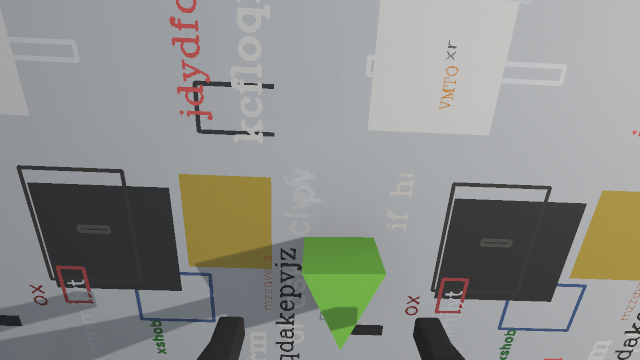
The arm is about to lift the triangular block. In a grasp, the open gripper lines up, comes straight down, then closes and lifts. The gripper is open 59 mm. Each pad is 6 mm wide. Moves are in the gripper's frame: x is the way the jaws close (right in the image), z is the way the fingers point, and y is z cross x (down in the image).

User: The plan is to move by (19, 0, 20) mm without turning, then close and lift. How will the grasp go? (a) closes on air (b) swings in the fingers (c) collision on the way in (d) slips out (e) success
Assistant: e
